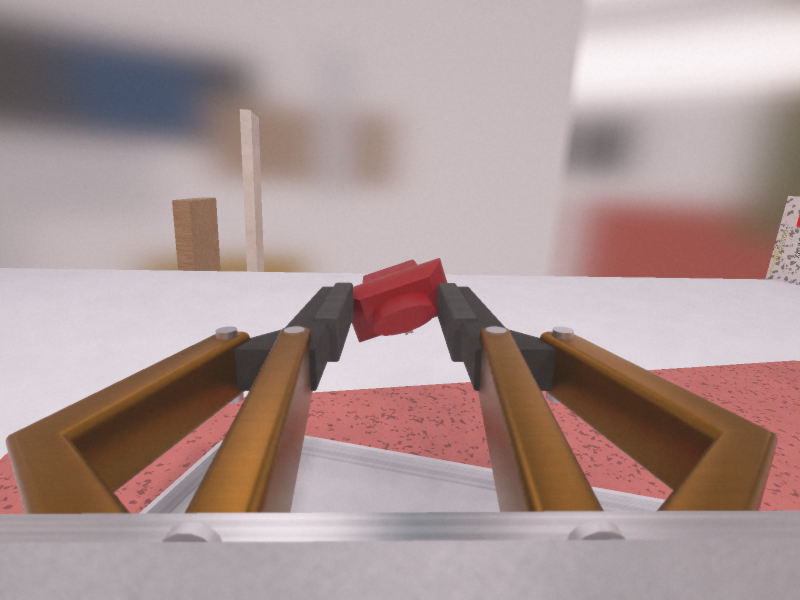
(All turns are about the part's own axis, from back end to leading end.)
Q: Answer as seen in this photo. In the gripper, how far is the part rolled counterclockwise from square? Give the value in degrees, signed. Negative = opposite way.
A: +18

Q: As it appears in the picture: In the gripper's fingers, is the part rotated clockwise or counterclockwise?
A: Counterclockwise

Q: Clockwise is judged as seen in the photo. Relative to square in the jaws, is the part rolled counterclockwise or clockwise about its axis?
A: Counterclockwise
